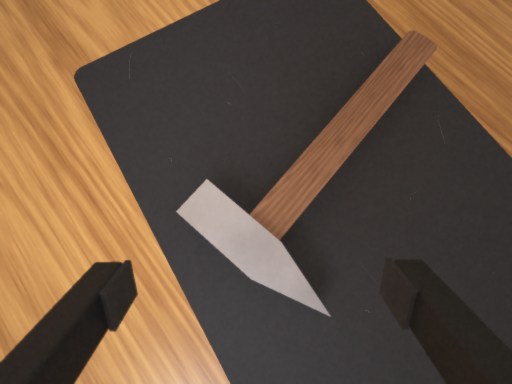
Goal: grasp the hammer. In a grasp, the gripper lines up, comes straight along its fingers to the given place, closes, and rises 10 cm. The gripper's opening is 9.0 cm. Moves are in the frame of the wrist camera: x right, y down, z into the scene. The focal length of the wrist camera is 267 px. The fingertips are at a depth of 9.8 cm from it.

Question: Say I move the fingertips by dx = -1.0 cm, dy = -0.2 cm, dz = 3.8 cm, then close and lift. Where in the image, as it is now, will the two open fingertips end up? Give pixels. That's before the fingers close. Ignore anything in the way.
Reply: (147, 248) and (325, 247)

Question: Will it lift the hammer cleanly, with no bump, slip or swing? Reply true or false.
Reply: false

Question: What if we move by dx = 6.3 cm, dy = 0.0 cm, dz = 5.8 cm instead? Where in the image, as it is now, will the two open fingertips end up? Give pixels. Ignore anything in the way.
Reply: (288, 245) and (443, 244)

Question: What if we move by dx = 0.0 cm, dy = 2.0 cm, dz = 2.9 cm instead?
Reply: (162, 300) and (353, 299)

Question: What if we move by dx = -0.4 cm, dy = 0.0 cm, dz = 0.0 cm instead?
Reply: (123, 276) and (369, 275)

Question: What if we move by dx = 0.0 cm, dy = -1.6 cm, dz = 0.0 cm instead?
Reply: (135, 233) and (381, 231)

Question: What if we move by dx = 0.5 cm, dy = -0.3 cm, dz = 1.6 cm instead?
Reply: (163, 259) and (375, 257)

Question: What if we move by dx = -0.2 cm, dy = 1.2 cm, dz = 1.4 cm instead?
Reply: (145, 294) and (360, 292)

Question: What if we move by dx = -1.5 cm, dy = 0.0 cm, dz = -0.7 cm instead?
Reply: (80, 283) and (346, 281)

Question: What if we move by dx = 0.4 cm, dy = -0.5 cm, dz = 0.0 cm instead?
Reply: (145, 263) and (392, 261)
